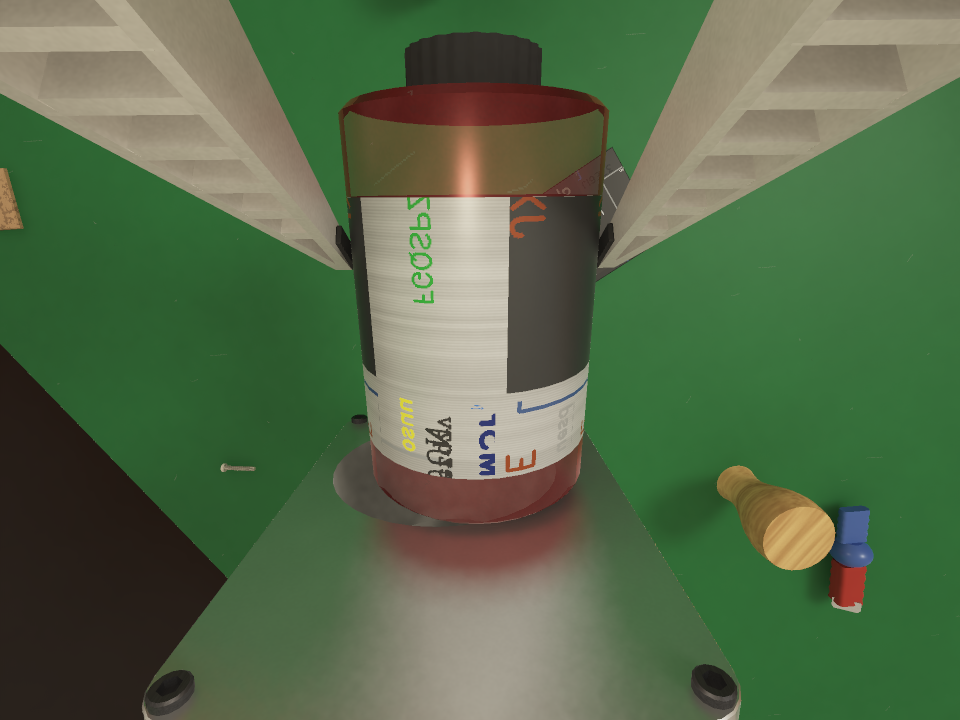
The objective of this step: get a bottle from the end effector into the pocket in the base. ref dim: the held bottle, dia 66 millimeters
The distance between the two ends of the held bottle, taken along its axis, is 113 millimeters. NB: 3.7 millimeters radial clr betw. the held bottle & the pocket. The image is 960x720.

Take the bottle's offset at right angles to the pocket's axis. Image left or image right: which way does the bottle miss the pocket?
Image right

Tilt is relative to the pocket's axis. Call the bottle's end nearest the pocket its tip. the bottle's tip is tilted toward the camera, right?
no

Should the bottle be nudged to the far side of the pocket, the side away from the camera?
Yes

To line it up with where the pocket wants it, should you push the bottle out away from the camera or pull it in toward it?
Push out
